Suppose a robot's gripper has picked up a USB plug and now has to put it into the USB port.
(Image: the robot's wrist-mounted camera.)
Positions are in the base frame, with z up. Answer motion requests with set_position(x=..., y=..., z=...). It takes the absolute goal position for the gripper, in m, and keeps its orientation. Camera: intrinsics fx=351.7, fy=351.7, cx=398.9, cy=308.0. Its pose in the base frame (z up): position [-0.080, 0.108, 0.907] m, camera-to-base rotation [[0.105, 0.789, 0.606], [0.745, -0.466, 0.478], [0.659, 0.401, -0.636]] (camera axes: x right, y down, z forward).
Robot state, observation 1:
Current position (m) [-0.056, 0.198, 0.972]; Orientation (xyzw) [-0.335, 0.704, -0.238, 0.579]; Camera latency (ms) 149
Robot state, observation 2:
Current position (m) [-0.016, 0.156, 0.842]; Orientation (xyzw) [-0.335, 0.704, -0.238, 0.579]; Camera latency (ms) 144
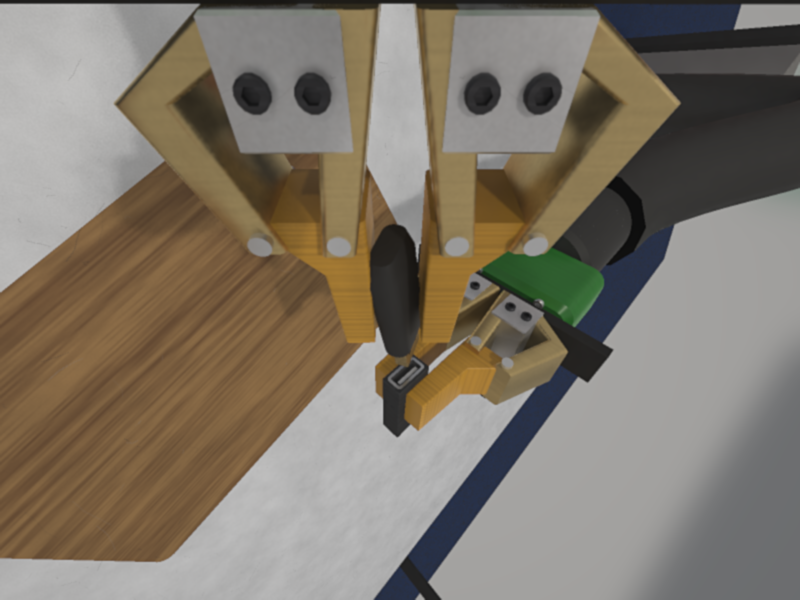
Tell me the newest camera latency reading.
144 ms
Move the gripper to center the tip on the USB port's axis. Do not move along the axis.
set_position(x=-0.016, y=0.156, z=0.842)
